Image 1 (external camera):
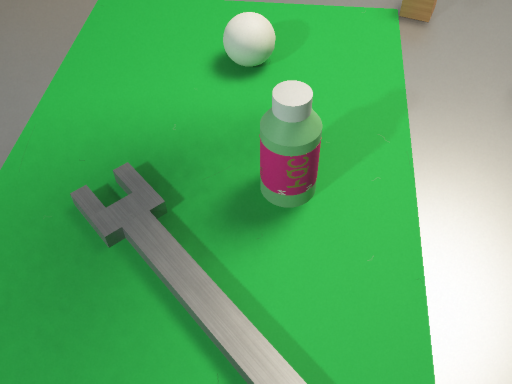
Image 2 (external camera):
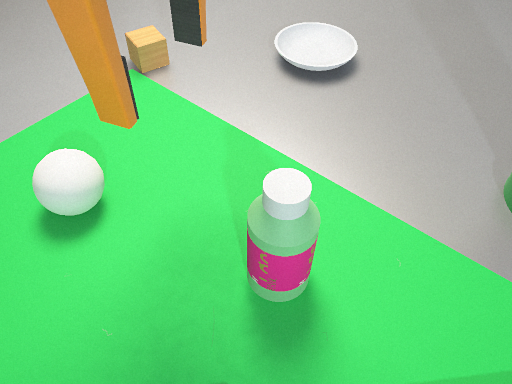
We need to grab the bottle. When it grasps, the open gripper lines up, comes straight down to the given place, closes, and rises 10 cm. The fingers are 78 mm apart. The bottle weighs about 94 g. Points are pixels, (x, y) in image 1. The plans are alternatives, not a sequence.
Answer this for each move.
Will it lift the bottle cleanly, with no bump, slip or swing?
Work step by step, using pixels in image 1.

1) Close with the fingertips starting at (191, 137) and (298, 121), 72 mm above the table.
Way in: a finger hits the bottle at (297, 86).
Answer: No

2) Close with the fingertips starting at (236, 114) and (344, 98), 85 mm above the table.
Way in: clear.
The fingers overlap it by 12 mm from their tips.
Width at the pads: 27 mm
Once gripped, the pads press on it head-on.
Weight: about 94 g
Center of mass: (289, 149), 0 mm horizontally from the middle of where it's gripped
The pads can hold that.
Answer: Yes

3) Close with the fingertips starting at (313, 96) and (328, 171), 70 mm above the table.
Way in: clear.
The fingers overlap it by 27 mm from their tips.
They meet a corner or a slope.
That's too steep for friction to hold.
Answer: No
